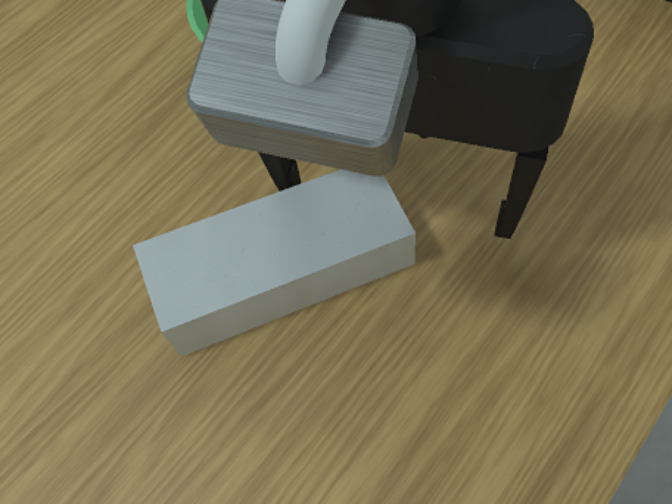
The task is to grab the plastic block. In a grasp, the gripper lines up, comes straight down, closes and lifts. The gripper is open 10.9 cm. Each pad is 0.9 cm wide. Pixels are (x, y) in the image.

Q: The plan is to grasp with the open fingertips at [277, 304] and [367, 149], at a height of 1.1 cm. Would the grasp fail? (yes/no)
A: yes
